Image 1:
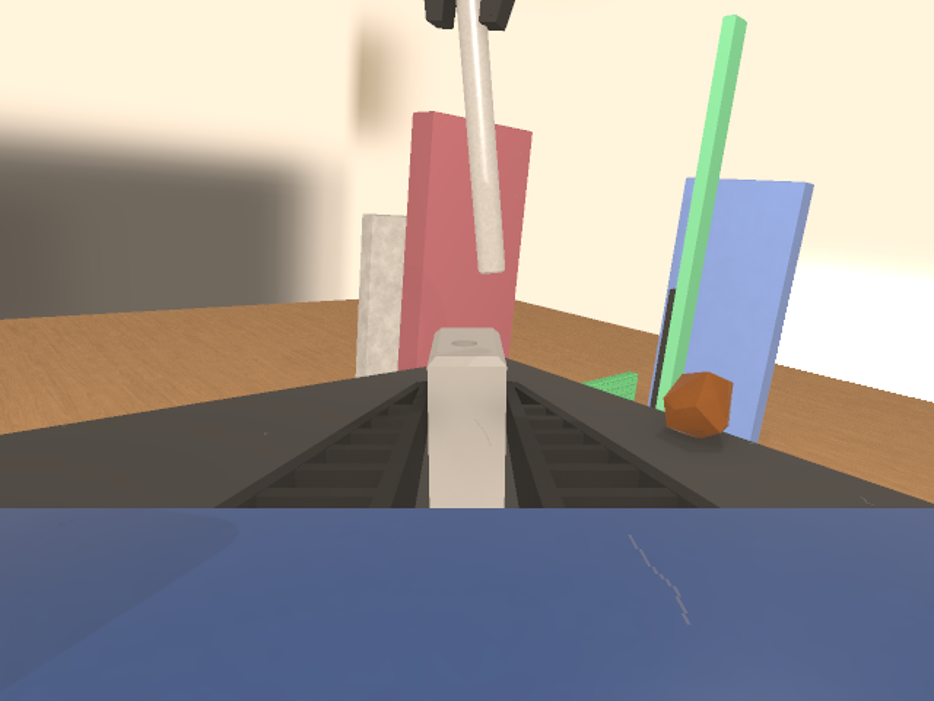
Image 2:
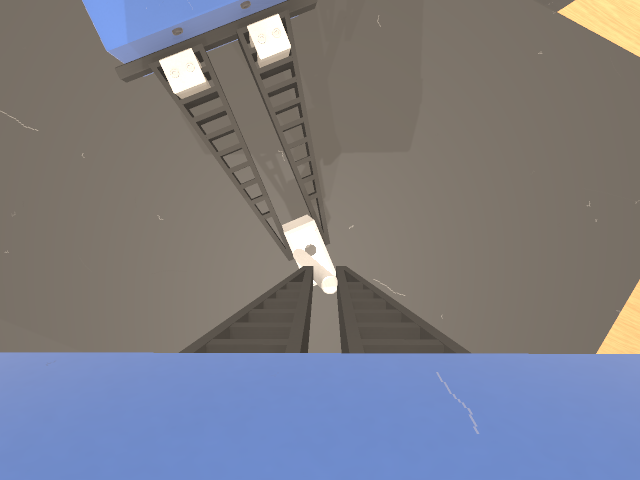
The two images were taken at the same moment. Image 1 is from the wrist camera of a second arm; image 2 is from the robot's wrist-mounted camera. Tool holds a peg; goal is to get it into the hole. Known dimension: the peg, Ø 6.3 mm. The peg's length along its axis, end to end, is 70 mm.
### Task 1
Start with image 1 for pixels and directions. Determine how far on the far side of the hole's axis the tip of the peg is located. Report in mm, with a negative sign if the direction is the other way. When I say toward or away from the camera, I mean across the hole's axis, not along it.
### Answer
-3.2
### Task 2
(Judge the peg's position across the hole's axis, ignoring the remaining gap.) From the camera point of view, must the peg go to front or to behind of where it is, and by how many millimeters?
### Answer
To behind, 3.2 mm
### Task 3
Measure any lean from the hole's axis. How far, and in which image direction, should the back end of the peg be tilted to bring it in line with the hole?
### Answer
5° to the right
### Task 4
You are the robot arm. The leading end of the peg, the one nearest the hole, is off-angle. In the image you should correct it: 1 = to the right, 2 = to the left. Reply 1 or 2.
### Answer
2
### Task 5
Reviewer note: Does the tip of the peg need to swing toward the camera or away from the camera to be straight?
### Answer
The tip needs to swing 2° away from the camera.
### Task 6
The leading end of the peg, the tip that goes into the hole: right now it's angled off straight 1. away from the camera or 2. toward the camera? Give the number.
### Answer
2
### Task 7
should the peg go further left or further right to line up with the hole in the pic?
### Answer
further left
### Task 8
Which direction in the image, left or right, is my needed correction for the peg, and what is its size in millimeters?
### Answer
Left, 6.6 mm
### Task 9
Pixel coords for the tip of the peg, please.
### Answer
(492, 272)
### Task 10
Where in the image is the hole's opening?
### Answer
(464, 343)
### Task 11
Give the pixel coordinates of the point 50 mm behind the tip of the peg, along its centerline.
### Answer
(474, 42)
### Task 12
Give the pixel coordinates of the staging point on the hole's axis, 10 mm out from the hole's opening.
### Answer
(464, 303)
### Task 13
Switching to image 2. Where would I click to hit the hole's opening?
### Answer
(310, 250)
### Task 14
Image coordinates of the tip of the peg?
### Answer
(299, 254)
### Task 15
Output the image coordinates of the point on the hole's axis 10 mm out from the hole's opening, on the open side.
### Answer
(312, 252)
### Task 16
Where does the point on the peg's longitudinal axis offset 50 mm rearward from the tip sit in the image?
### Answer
(318, 273)
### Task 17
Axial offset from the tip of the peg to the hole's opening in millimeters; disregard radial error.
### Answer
18.1 mm
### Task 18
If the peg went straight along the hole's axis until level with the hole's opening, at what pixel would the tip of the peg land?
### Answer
(297, 249)
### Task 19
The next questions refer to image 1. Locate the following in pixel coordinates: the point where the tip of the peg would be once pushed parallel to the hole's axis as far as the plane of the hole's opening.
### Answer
(491, 346)
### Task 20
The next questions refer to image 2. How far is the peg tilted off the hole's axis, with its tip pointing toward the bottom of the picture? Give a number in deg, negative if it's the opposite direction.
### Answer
0
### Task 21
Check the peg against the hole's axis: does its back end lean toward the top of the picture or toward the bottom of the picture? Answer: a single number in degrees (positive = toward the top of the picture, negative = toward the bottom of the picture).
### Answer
0
